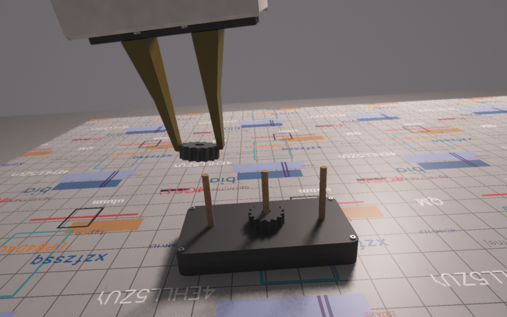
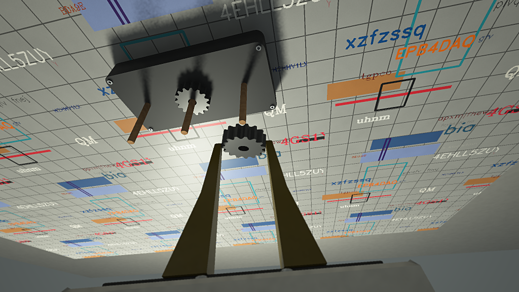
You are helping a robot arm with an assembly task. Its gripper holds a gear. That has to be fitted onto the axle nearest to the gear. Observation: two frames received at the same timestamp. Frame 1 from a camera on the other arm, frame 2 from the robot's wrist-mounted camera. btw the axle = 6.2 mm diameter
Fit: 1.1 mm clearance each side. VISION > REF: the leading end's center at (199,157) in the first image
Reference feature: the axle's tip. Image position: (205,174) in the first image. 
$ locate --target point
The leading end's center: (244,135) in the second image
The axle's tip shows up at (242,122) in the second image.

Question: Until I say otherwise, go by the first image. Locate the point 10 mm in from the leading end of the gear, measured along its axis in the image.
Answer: (199,146)

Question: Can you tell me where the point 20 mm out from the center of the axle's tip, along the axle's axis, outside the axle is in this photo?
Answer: (202,154)

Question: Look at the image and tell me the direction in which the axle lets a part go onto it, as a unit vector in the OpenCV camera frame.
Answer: [0.05, 0.93, 0.36]

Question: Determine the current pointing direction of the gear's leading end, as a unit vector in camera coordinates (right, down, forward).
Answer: [-0.04, 0.98, 0.20]

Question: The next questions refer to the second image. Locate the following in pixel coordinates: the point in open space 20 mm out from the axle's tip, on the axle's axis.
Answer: (241,140)

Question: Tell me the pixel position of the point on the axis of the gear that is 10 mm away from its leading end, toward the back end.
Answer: (243,146)

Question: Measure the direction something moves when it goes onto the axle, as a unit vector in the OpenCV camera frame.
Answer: [-0.02, -0.77, 0.64]

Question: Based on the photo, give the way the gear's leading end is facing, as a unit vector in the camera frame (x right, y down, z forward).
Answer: [0.04, -0.87, 0.48]

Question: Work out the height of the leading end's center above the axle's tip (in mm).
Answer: 17.4 mm

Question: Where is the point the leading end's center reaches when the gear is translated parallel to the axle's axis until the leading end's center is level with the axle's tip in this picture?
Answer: (245,120)

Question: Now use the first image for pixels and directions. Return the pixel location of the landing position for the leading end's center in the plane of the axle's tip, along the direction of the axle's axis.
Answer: (201,175)

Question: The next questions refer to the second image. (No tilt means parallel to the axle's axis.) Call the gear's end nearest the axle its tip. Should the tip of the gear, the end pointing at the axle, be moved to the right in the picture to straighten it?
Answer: No

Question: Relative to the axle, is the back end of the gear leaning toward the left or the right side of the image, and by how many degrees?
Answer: Toward the left side, 2.7 degrees

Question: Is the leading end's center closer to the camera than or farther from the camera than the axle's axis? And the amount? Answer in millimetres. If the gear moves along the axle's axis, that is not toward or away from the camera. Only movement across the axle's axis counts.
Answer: Closer, 2.1 mm

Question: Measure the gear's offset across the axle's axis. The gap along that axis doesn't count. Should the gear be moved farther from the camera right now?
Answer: Yes

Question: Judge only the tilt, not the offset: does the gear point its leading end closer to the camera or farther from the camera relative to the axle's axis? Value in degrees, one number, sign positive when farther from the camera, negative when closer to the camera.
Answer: -10.7

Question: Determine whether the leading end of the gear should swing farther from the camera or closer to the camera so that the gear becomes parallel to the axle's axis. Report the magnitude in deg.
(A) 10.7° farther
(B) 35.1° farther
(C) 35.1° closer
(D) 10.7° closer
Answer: A
